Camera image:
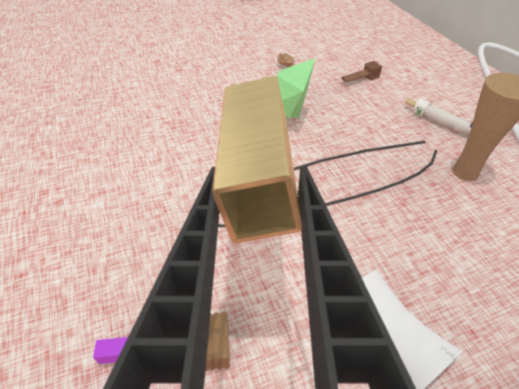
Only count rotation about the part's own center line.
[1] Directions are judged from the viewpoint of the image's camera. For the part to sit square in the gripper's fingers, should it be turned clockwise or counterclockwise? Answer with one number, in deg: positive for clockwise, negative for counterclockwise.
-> 13
